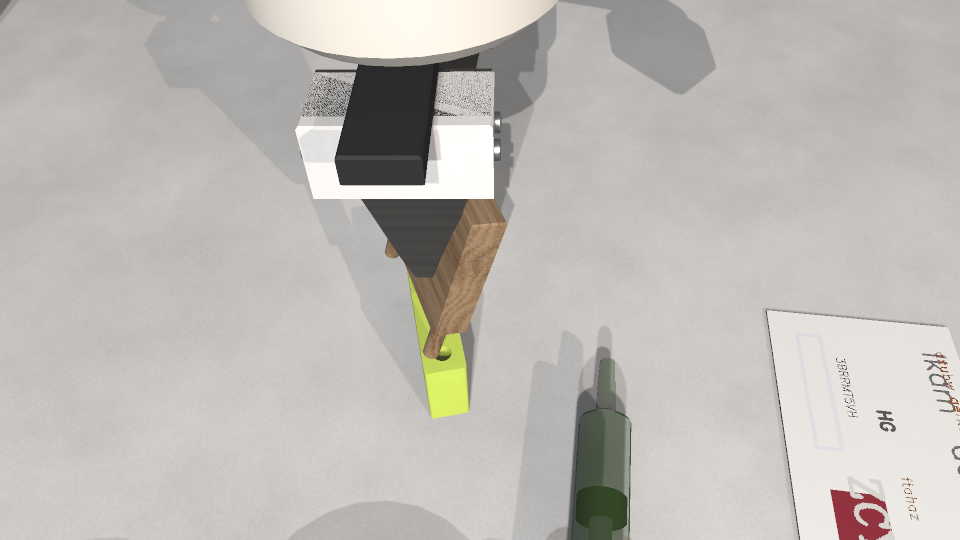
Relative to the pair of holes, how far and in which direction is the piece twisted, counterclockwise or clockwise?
It's twisted 11° counterclockwise.
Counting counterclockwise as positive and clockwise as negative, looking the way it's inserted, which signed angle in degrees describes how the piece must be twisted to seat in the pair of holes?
-11°
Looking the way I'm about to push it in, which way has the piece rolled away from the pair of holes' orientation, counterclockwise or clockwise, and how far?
Counterclockwise, 11°.
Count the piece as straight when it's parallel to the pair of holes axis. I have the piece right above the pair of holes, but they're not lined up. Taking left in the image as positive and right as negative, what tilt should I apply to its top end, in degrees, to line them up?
16°
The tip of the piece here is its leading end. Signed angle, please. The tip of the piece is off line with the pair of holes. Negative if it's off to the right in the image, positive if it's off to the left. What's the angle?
16°
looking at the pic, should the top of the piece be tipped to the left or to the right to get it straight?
left
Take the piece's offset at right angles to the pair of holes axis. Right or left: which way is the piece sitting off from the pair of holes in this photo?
left
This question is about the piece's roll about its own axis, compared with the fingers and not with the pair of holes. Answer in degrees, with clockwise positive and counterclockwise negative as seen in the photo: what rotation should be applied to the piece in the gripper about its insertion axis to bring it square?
+22°
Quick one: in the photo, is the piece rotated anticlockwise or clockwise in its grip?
It's rotated anticlockwise in its grip.
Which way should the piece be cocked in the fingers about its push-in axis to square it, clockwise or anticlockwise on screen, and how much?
clockwise, 22°
